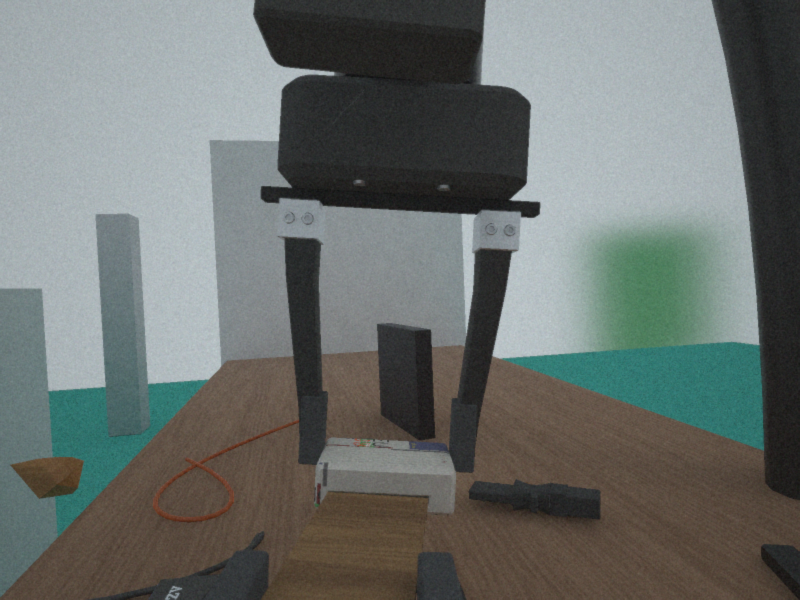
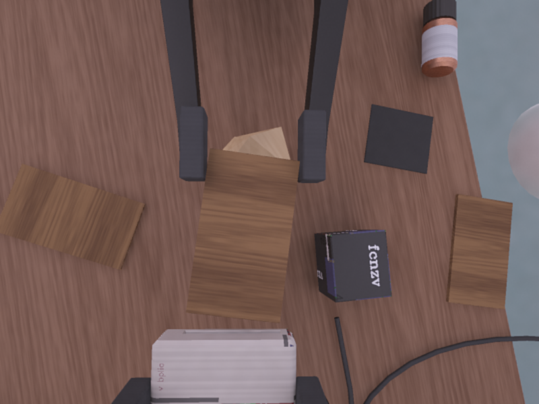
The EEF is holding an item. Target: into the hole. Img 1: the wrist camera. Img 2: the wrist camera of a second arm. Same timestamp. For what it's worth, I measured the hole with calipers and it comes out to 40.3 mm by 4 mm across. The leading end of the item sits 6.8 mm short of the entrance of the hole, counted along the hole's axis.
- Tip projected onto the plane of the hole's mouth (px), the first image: [378, 490]
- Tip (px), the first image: [377, 498]
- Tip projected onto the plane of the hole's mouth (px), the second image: [233, 334]
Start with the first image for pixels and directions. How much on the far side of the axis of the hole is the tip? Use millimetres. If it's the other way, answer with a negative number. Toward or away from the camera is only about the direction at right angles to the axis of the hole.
-3.3
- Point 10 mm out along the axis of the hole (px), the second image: [233, 307]
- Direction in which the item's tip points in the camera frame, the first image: [0.11, -0.03, 0.99]
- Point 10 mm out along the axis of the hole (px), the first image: [377, 510]
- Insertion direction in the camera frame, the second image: [-0.01, 1.00, -0.08]
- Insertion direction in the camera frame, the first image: [-0.01, -0.04, 1.00]
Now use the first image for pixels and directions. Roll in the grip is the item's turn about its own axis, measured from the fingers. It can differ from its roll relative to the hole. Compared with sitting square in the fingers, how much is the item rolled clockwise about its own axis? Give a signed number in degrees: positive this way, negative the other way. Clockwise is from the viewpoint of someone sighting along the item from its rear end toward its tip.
0
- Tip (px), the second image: [233, 317]
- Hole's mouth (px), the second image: [232, 331]
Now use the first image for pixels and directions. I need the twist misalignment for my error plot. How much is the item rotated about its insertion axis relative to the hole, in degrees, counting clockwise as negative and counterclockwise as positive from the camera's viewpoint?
2°
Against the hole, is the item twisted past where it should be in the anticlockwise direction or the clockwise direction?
anticlockwise
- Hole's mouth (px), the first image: [378, 499]
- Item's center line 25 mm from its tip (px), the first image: [366, 529]
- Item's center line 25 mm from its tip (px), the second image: [241, 257]
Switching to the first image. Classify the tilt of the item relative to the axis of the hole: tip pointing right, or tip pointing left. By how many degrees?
7 degrees right
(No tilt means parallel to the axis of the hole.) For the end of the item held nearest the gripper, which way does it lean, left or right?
left
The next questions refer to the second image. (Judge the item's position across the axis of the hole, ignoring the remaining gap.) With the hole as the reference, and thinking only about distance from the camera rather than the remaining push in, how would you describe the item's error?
Closer to the camera than the target
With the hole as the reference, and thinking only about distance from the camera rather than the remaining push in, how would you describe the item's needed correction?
Further from the camera
